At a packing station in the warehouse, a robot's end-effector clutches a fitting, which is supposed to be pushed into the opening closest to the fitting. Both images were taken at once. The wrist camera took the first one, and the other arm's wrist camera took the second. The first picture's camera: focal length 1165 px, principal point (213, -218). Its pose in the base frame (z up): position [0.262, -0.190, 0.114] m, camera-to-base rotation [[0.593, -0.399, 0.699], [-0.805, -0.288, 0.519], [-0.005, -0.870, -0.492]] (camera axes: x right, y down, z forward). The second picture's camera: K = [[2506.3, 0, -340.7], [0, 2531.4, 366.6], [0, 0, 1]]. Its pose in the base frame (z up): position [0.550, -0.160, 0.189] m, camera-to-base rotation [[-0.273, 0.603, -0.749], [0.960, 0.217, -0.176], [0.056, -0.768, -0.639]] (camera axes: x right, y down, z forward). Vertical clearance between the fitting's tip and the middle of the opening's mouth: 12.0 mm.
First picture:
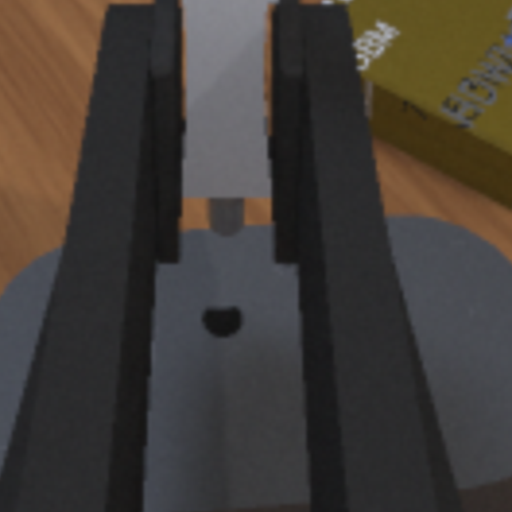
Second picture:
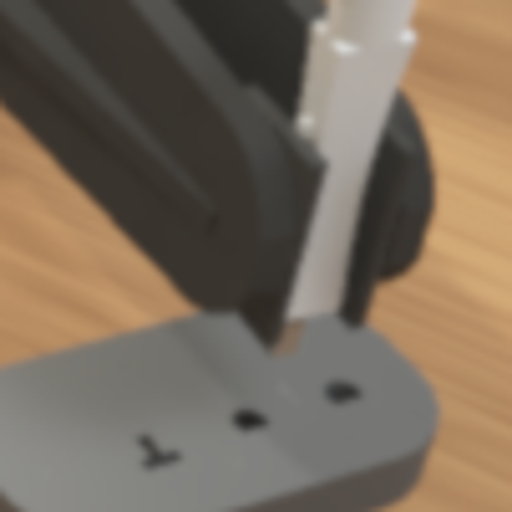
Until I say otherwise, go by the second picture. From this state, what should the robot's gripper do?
Turn the fitting 5° counterclockwise, as seen from its back end. Move the fitting 1.0 mm left and 1.8 mm away from the camera. Then slide it straight in.
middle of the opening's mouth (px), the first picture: (222, 319)
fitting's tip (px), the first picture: (226, 221)
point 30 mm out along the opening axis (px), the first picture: (222, 103)
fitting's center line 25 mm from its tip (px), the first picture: (225, 29)
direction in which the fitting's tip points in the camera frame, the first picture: [0.01, 0.86, 0.50]
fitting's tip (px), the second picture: (279, 350)
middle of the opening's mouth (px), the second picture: (249, 421)
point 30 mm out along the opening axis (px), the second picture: (308, 204)
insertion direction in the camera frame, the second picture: [-0.06, 0.77, 0.64]
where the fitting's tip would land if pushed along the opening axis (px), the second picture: (256, 434)
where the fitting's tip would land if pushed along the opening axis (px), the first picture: (226, 301)
